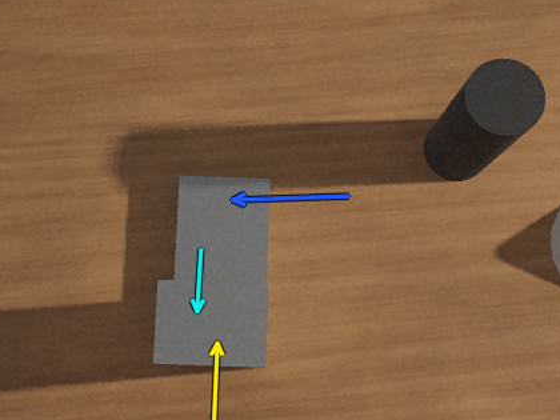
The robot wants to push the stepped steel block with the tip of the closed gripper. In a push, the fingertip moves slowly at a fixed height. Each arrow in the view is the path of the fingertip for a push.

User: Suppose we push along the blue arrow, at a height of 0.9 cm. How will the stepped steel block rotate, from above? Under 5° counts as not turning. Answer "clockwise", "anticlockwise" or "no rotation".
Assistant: anticlockwise
